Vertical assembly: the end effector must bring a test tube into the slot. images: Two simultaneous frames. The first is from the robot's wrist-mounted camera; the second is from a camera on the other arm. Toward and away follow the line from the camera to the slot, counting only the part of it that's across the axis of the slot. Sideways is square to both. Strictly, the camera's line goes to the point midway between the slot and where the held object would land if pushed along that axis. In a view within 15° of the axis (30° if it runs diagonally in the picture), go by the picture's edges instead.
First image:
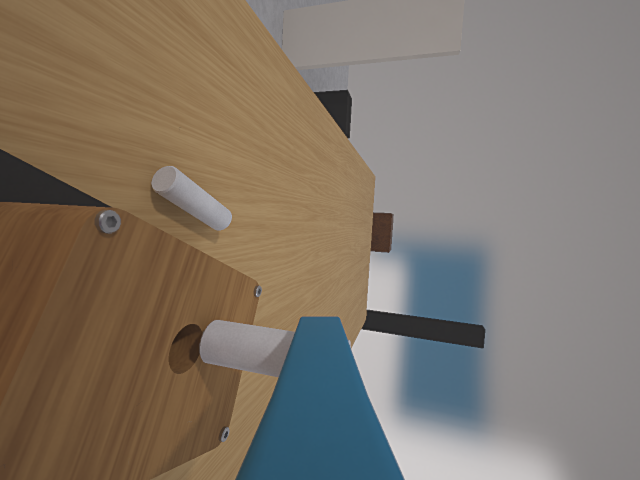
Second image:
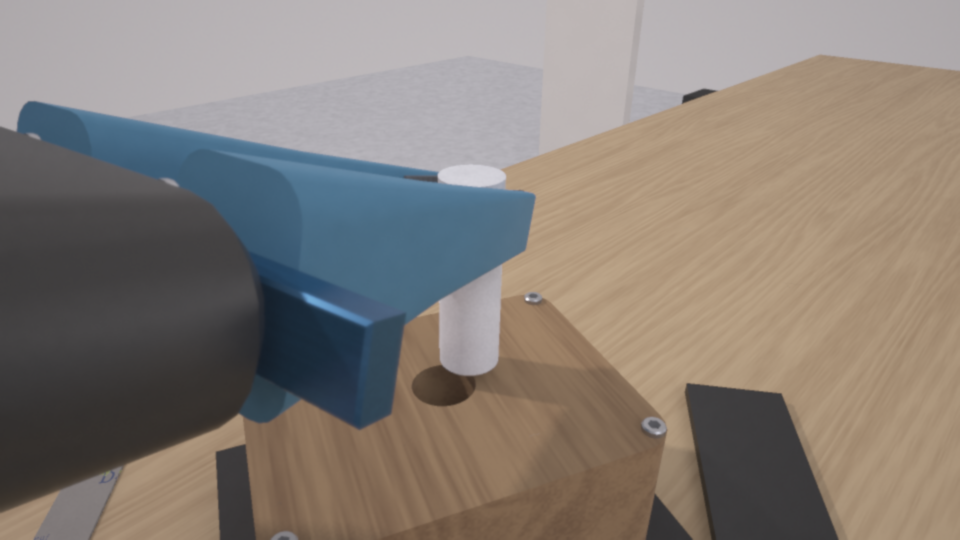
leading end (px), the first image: (211, 340)
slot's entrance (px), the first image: (187, 348)
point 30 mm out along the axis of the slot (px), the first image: (252, 362)
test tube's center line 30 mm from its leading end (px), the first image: (274, 351)
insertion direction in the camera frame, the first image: [-0.96, -0.07, 0.29]
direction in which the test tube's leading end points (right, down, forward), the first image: [-0.96, -0.07, 0.26]
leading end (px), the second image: (469, 359)
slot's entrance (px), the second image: (443, 384)
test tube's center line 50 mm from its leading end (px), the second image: (471, 209)
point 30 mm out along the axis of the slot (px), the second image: (441, 300)
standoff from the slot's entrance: 3.7 mm
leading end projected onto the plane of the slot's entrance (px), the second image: (469, 369)
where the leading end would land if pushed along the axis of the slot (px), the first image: (204, 339)
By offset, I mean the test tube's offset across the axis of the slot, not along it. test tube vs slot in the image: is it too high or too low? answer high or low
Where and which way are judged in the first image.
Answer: high
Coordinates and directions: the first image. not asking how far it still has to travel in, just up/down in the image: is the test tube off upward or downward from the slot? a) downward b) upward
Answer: b
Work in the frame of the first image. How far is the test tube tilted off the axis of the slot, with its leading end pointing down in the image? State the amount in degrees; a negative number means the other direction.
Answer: 1
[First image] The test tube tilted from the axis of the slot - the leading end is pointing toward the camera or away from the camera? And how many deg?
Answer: toward, 1°
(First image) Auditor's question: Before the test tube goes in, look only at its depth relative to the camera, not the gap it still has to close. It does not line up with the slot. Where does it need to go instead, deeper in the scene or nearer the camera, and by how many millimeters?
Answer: Nearer the camera, 9.5 mm
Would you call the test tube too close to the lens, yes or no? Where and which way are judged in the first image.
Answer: No
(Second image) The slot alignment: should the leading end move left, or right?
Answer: left
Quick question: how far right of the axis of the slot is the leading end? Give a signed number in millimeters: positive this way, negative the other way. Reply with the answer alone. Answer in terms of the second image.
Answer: 7.9
